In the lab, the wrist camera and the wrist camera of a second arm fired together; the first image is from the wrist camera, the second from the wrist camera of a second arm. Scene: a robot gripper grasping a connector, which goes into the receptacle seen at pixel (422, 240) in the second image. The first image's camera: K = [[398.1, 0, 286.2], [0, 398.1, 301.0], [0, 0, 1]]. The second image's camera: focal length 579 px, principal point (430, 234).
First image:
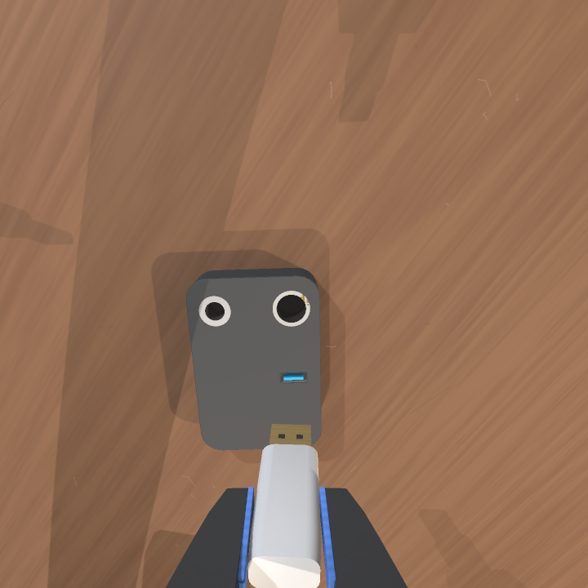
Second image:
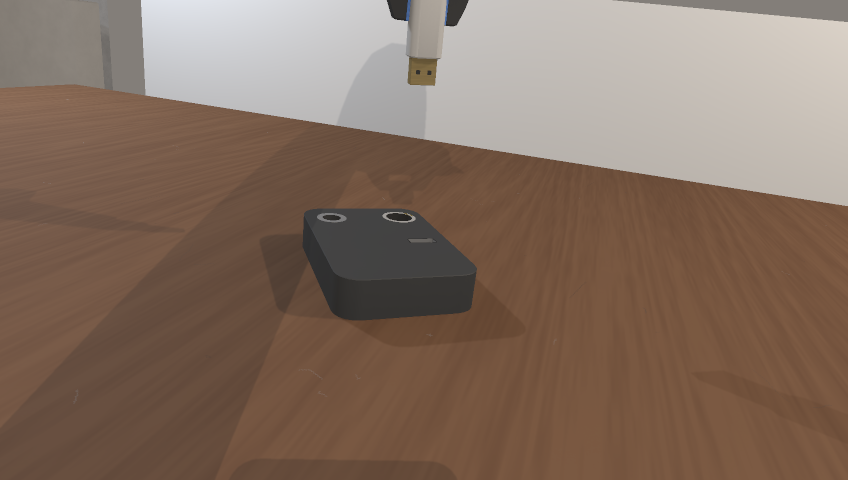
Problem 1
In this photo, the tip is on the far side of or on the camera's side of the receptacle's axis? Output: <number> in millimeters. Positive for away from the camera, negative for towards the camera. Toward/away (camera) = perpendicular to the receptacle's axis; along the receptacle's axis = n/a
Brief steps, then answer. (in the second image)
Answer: The second image: tip at (421, 84), receptacle at (422, 240)
The first image: tip at (291, 429), receptacle at (293, 377)
Let g be the gap along the axis, d the offset away from the second image's camera, and s the offset to the right in the second image
s ≈ -7.9 mm
In the second image it looks 70.7 mm out along the axis: 0.94 g + 0.33 d + 0.01 s = 70.7
In the first image it looks 15.7 mm out along the axis: 0.47 g - 0.82 d + 0.32 s = 15.7
Solving: g = 69.2 mm, d = 17.4 mm
Final answer: 17.4

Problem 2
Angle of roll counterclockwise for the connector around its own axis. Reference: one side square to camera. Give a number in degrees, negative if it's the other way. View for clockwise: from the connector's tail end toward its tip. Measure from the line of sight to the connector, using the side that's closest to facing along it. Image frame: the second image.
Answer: 18

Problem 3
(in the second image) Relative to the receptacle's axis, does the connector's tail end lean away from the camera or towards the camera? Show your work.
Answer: If it were straight, the connector would be seen about 86° from end-on
It's seen about 81° from end-on
Its tail end leans 86 - 81 = 5° towards the camera, so its tip points away from the camera
Final answer: towards

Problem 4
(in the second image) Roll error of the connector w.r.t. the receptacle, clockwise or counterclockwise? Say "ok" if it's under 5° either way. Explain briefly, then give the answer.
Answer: Across its tip, its midline runs from (408, 84) to (433, 85)
Matched to the receptacle, that would run from (408, 84) to (433, 84)
So it's rolled about 2° clockwise
Final answer: ok
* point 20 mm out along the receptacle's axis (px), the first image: (294, 399)
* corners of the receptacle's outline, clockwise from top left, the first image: (280, 373), (306, 372), (306, 381), (281, 382)
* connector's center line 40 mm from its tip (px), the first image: (285, 553)
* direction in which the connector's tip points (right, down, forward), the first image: [0.04, -0.36, 0.93]
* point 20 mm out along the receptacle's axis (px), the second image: (426, 199)
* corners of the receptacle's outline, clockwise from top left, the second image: (407, 239), (432, 238), (436, 242), (411, 242)
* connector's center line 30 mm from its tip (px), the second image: (426, 14)
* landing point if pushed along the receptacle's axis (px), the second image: (406, 227)
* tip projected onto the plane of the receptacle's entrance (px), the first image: (289, 341)

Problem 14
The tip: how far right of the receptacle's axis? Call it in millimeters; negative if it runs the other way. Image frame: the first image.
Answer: -1.4
